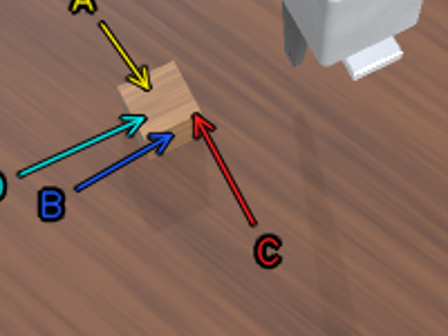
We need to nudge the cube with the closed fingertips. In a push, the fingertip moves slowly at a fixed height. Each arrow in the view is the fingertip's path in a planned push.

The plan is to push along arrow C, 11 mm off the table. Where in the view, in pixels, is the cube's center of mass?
(160, 111)

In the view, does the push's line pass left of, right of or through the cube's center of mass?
Right of it

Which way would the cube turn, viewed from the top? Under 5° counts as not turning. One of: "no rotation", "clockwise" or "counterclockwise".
counterclockwise
